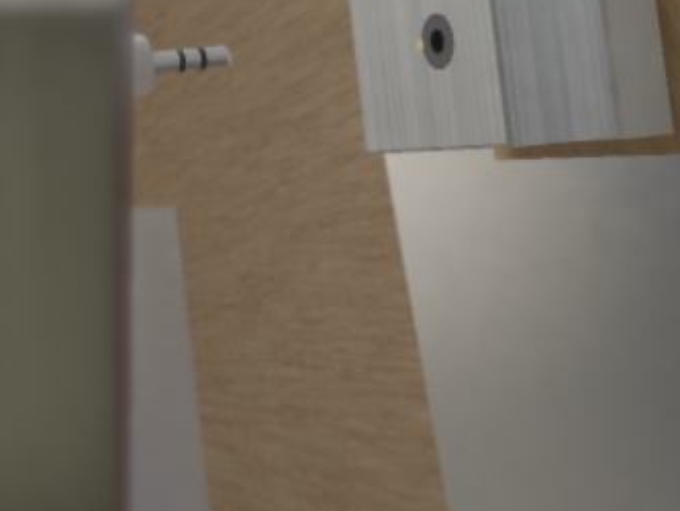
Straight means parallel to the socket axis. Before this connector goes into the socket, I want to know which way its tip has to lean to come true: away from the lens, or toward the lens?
Toward the lens
